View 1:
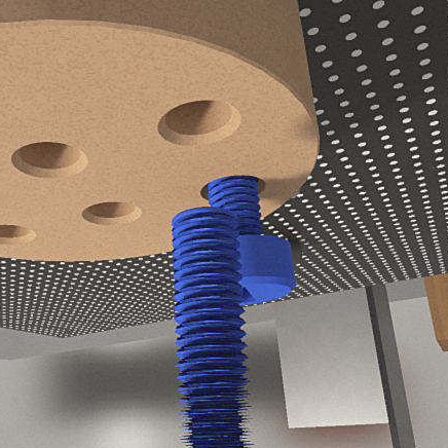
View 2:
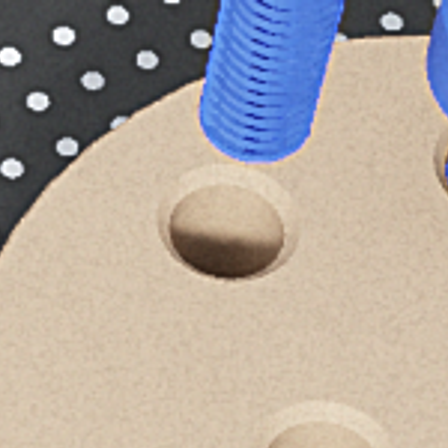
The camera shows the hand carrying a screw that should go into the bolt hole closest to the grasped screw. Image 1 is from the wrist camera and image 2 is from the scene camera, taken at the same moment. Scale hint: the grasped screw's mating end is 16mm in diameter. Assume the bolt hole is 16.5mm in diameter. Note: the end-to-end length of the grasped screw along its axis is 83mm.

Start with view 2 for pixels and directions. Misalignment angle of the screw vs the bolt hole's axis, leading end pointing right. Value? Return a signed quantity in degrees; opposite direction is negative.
0
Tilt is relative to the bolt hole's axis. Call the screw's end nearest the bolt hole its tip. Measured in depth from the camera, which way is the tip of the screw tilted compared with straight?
Away from the camera
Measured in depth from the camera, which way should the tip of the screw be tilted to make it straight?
Toward the camera
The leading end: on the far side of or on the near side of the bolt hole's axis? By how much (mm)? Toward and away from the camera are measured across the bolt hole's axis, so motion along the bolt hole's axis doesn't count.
0.9 mm to the near side
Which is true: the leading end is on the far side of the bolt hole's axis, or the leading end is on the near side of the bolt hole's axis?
Near side
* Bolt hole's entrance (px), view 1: [199, 124]
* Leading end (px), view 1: [204, 218]
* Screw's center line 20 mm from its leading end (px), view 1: [208, 302]
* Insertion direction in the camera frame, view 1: [-0.06, -0.96, 0.27]
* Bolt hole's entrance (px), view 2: [228, 222]
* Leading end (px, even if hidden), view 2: [254, 118]
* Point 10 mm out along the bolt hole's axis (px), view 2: [238, 179]
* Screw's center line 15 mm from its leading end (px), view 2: [270, 51]
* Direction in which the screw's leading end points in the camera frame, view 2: [-0.02, 0.42, 0.91]
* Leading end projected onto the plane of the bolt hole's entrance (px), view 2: [229, 227]
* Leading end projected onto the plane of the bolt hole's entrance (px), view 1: [195, 125]
